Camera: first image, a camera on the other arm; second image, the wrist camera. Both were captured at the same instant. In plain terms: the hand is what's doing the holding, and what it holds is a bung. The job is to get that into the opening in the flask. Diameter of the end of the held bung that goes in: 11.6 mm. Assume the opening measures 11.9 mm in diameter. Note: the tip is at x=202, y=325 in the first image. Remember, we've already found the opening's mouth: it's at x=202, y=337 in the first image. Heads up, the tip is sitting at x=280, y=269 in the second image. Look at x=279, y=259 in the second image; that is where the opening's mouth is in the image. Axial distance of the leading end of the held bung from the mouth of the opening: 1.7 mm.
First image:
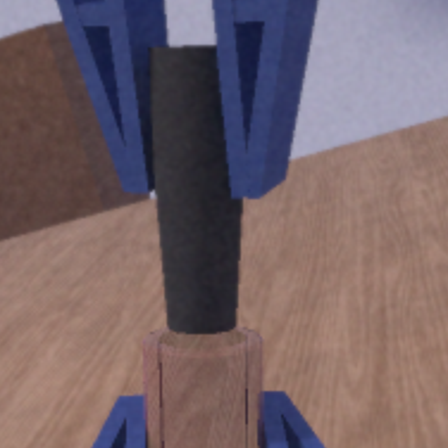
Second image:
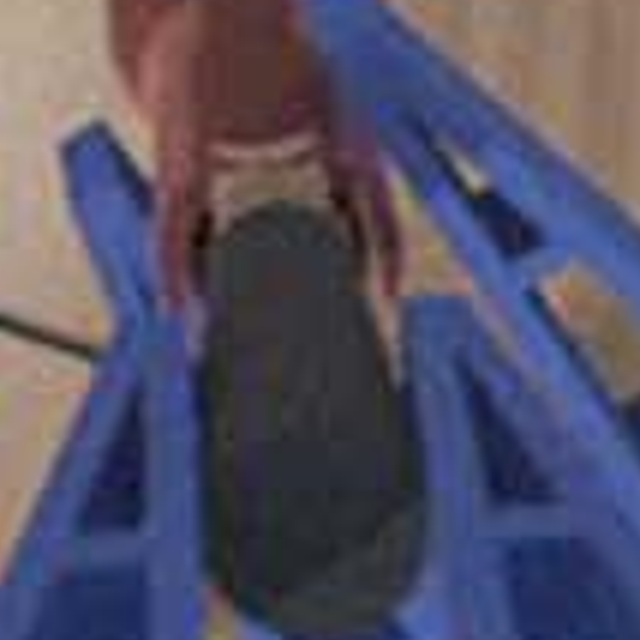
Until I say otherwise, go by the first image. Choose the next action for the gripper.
It's lined up and straight, so slide it straight in.
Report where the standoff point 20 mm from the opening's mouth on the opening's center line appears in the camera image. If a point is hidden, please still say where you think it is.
x=199, y=190
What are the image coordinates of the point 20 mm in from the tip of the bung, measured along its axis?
x=199, y=177
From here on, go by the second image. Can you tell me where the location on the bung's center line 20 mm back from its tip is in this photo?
x=297, y=399
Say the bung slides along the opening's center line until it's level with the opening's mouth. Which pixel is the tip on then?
x=279, y=259
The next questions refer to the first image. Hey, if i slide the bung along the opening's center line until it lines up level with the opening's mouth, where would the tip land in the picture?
x=202, y=337
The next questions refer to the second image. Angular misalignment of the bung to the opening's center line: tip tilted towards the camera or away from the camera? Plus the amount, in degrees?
0°
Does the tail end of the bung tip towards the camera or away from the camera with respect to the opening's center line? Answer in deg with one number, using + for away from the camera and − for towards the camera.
0
